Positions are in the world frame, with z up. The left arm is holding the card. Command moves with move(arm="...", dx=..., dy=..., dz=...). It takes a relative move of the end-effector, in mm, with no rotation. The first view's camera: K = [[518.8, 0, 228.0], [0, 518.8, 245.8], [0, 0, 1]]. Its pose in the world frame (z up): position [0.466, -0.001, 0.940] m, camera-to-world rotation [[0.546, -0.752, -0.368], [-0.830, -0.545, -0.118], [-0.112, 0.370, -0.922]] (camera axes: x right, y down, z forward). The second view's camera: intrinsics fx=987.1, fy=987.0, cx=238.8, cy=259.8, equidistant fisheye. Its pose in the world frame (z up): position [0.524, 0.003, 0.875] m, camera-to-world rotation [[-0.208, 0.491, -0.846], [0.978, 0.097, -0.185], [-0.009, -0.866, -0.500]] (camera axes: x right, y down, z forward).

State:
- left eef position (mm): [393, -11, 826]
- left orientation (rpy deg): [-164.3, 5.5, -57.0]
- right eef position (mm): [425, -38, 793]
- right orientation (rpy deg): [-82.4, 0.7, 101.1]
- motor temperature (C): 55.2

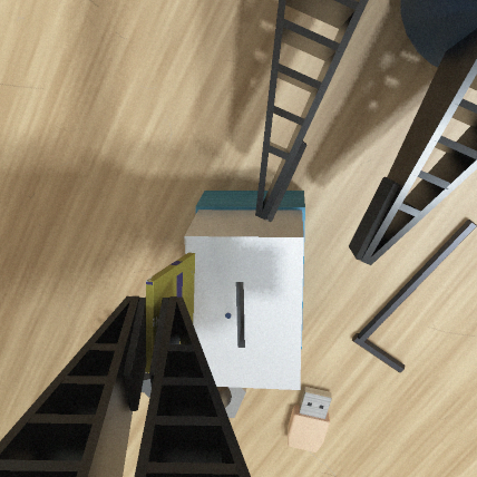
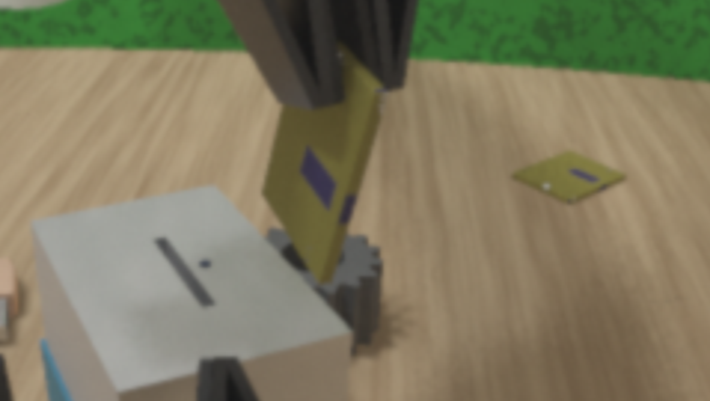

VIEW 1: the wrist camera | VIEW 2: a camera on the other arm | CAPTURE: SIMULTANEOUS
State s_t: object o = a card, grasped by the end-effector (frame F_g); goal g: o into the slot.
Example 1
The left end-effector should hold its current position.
move(arm="left", dx=0, dy=0, dz=0)
